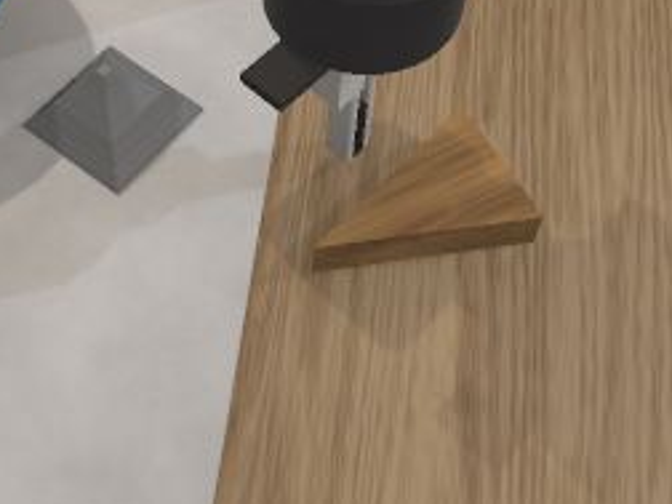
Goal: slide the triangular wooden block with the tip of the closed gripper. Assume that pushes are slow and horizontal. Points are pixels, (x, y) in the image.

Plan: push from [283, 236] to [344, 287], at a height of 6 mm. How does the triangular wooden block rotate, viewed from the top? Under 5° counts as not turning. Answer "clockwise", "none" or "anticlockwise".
anticlockwise
